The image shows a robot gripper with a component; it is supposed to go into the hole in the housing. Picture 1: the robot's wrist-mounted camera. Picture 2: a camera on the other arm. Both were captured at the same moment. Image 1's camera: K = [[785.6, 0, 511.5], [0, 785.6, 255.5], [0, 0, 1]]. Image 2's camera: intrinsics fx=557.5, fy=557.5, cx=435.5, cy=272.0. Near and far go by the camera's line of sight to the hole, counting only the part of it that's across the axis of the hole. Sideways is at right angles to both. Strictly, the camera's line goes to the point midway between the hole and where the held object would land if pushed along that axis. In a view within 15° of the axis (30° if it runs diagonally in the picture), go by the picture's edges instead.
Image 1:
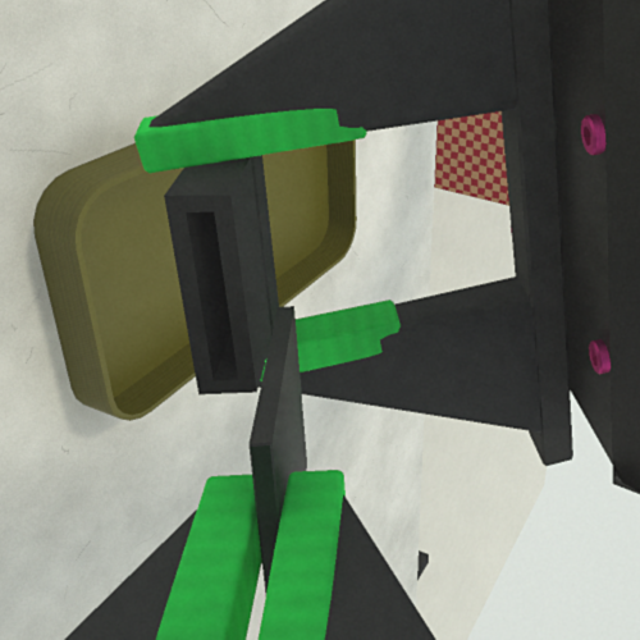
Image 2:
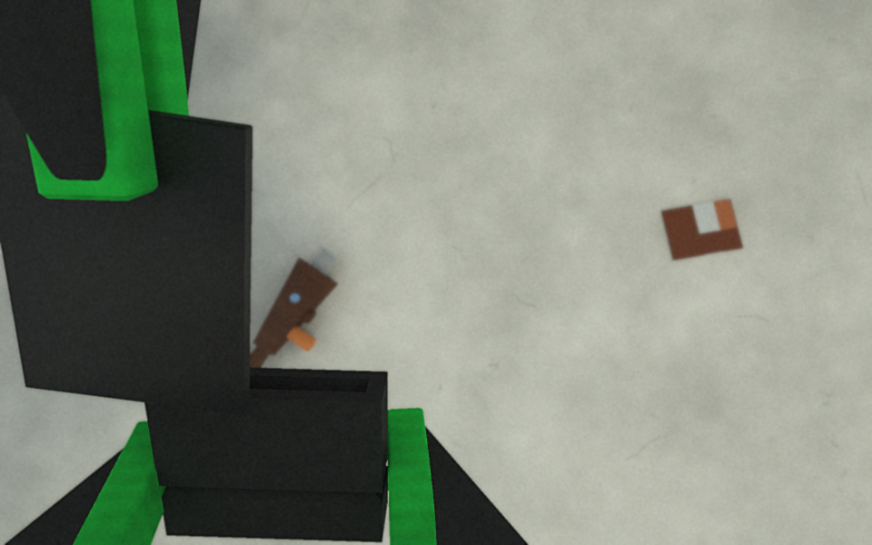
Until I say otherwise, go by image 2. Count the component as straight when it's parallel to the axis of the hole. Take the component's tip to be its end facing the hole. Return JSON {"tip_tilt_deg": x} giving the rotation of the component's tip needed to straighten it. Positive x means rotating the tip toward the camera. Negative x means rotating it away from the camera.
{"tip_tilt_deg": 6.4}

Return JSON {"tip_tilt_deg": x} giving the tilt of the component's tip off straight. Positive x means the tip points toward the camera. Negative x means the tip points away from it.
{"tip_tilt_deg": -6.4}

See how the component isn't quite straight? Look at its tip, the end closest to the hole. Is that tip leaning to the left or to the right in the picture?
Left

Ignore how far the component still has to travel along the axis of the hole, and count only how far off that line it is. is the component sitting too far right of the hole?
no

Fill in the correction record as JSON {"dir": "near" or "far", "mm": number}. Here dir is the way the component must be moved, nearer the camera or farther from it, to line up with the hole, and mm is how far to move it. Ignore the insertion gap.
{"dir": "far", "mm": 4}

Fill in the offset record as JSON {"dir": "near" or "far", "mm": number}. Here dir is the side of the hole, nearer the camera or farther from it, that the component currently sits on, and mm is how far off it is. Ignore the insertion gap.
{"dir": "near", "mm": 4}

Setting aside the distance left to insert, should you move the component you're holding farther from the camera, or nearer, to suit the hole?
Farther
